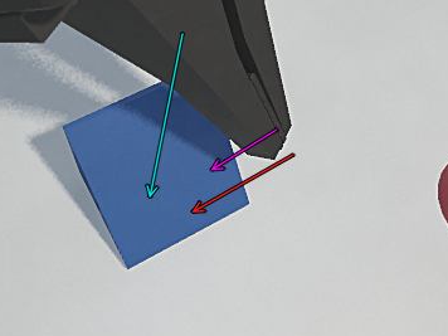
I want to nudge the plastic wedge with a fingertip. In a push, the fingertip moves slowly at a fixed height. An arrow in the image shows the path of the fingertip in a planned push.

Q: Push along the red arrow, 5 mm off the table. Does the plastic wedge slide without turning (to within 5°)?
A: No
